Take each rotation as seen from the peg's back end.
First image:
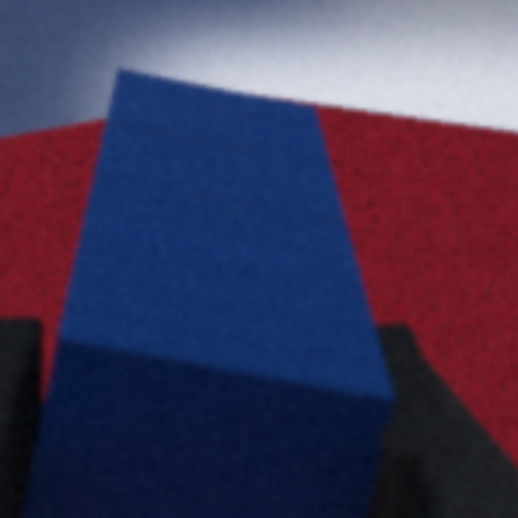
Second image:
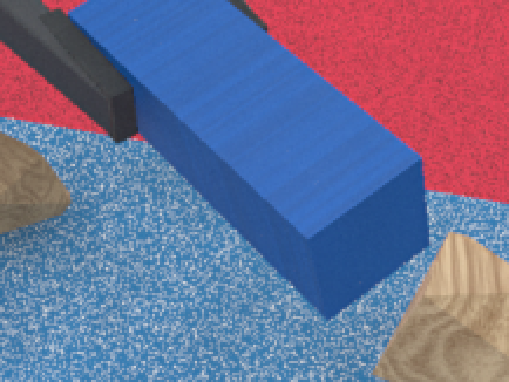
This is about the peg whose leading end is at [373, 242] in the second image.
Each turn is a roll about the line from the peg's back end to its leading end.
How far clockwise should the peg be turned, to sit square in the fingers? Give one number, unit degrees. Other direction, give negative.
-10

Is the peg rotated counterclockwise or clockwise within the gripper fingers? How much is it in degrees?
Clockwise, 10°
